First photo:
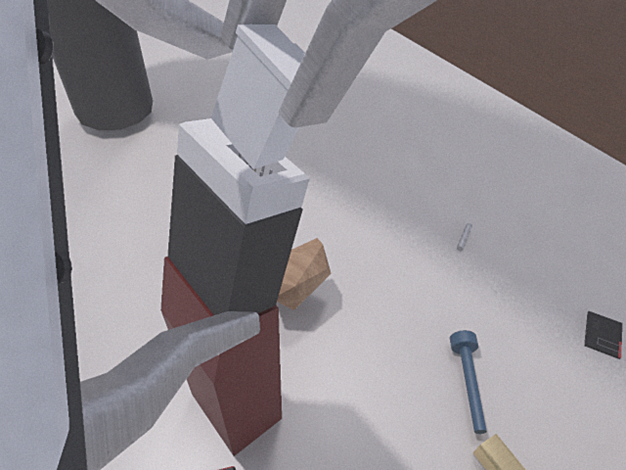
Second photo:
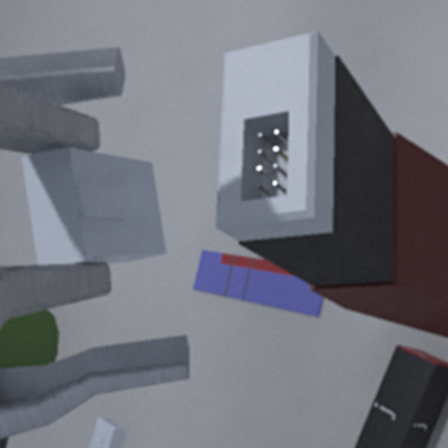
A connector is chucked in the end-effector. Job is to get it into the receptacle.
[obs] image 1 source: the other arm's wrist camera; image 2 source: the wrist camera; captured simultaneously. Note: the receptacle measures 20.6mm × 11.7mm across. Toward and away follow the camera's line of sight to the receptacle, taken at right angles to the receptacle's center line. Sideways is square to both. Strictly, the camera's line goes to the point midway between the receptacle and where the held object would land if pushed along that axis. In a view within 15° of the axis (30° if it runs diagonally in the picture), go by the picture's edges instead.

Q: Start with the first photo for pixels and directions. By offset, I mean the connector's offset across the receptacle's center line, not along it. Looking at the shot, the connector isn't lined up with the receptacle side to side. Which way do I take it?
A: Right
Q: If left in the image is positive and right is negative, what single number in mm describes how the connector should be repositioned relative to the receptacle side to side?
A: -4 mm
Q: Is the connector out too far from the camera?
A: No
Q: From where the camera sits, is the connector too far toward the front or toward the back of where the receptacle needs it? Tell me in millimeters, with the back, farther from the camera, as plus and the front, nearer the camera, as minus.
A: -27 mm
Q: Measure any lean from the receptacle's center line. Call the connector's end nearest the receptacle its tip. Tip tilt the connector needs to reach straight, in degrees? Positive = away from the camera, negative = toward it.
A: -11°
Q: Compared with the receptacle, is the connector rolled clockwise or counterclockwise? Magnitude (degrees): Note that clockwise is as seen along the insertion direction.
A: counterclockwise, 6°
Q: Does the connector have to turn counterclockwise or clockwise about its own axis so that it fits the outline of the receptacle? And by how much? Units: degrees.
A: clockwise, 6°
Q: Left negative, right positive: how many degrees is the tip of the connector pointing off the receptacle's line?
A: -10°
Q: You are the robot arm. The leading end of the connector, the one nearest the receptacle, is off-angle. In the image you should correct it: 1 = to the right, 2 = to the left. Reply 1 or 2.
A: 1
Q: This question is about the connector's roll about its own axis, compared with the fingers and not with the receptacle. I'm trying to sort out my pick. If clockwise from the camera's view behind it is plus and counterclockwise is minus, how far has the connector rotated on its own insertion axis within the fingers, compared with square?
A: -6°
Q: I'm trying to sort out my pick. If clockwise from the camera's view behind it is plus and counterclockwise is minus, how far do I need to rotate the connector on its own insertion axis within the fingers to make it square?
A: 6°
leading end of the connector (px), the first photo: (246, 139)
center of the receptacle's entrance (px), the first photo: (256, 157)
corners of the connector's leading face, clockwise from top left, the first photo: (210, 119), (241, 112), (282, 160), (253, 170)
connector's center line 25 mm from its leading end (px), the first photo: (278, 64)
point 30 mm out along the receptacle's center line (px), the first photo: (272, 73)
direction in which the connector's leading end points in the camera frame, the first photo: [-0.40, 0.58, 0.71]
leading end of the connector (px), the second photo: (139, 213)
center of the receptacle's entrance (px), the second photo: (264, 156)
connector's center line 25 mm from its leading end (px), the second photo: (65, 208)
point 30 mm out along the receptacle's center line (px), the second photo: (201, 102)
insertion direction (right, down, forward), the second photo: [0.49, 0.20, 0.85]
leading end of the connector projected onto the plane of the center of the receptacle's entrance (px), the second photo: (186, 237)
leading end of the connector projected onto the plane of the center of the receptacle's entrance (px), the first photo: (236, 199)
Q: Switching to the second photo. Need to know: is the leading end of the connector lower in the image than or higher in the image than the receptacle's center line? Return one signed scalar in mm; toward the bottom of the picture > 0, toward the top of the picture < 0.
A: 26
